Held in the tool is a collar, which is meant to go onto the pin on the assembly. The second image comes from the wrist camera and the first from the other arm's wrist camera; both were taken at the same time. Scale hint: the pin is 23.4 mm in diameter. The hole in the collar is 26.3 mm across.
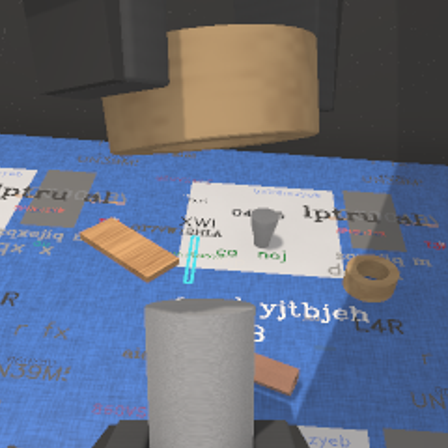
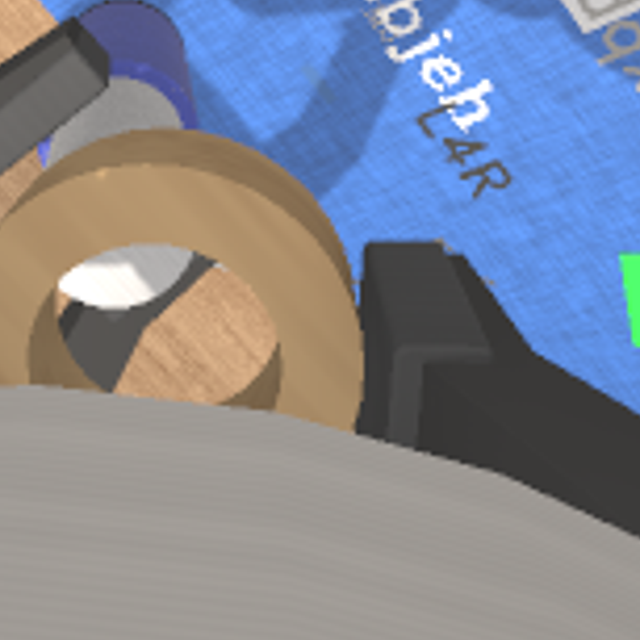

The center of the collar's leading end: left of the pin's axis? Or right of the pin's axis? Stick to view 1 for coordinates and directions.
Right

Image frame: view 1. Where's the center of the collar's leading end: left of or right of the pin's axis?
Right

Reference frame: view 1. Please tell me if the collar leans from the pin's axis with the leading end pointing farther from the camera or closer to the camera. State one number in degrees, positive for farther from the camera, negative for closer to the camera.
4

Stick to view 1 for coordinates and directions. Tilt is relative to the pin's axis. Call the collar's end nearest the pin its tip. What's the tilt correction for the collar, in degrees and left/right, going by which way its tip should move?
5° left

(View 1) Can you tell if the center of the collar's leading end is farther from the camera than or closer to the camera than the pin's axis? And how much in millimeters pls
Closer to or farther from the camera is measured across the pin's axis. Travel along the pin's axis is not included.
Farther, 6 mm

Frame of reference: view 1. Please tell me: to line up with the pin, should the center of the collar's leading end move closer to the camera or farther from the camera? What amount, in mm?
Closer, 6 mm

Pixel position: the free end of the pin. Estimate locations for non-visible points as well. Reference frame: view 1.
(200, 305)

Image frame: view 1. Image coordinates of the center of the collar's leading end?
(214, 144)

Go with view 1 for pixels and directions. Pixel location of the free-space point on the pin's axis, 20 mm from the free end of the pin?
(198, 207)

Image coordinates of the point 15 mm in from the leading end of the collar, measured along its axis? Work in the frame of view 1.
(207, 63)

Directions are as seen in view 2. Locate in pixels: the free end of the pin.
(113, 230)

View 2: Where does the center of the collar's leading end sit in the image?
(168, 307)

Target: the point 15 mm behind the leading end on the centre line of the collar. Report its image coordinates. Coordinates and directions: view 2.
(155, 360)

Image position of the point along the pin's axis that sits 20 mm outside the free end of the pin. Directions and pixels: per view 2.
(110, 282)

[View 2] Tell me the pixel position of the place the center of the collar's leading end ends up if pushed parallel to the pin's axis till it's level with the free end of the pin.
(163, 218)

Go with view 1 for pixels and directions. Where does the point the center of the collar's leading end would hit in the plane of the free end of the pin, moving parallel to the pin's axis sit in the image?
(215, 301)
